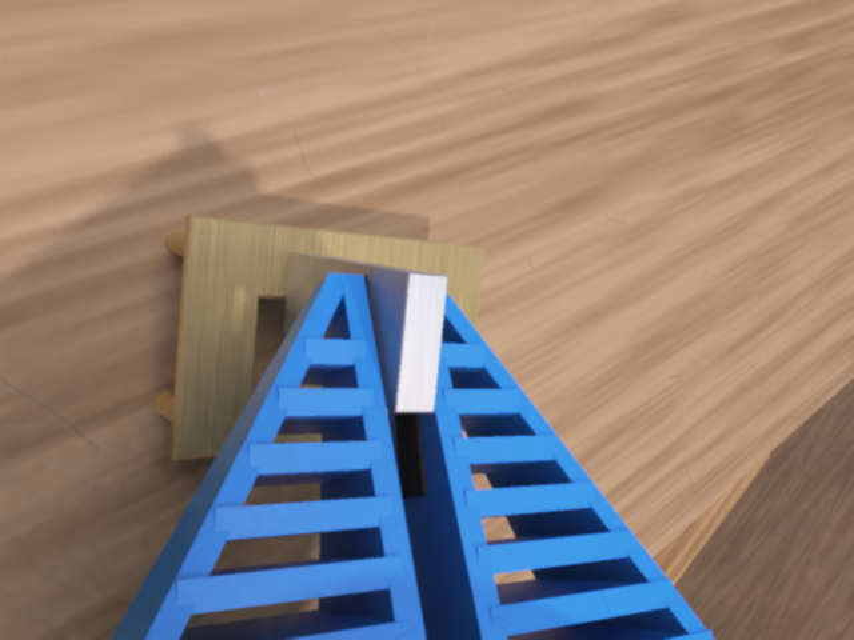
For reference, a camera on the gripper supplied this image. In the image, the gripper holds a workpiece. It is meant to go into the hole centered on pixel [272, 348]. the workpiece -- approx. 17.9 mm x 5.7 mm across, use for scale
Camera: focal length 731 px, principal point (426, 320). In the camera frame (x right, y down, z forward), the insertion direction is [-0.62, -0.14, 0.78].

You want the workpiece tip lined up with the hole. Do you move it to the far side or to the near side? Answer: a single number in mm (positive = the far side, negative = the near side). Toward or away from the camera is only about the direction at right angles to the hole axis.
-2.2

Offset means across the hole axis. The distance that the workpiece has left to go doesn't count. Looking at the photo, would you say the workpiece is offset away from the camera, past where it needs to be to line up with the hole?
Yes

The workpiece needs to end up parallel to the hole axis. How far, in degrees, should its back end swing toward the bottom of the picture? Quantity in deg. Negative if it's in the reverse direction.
-3

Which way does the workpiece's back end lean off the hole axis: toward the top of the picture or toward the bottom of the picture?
down

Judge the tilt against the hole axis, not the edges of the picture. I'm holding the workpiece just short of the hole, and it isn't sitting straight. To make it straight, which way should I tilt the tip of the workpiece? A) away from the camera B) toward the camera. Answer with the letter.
B

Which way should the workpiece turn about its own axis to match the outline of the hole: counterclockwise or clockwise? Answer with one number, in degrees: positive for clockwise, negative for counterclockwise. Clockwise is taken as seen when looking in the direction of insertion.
0

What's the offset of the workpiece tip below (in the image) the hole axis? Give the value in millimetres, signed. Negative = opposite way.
-10.5

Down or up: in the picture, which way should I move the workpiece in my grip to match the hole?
down

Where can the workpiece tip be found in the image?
(300, 299)

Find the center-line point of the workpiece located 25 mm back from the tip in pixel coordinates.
(345, 316)

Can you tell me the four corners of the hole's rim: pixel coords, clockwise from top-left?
(260, 298), (292, 299), (284, 396), (252, 398)

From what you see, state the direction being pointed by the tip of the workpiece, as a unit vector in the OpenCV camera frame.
[-0.44, -0.13, 0.89]

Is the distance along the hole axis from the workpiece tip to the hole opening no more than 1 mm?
yes

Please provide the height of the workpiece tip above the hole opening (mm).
0.7

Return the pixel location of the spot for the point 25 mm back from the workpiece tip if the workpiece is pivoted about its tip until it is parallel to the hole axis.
(373, 316)

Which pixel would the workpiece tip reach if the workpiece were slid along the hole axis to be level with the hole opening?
(298, 299)
